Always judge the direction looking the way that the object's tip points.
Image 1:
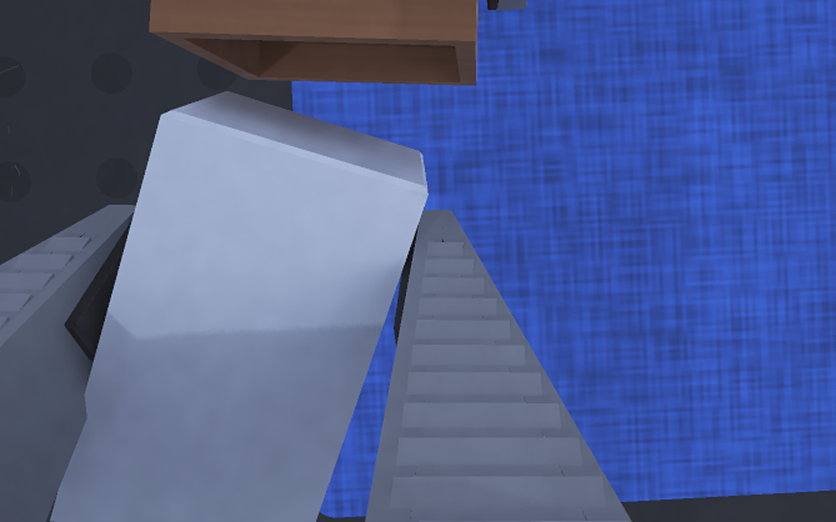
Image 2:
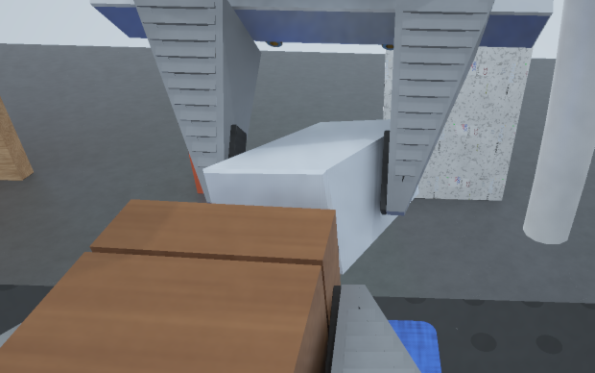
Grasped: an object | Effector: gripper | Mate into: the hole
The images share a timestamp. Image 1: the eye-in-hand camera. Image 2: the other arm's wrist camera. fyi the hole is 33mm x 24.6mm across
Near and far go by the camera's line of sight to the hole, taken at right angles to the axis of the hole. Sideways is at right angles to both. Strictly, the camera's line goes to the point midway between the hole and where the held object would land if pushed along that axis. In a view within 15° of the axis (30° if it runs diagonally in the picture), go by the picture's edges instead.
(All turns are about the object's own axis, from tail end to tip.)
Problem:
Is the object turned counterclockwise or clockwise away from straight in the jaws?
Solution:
Clockwise
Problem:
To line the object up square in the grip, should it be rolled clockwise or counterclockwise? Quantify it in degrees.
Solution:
8° counterclockwise
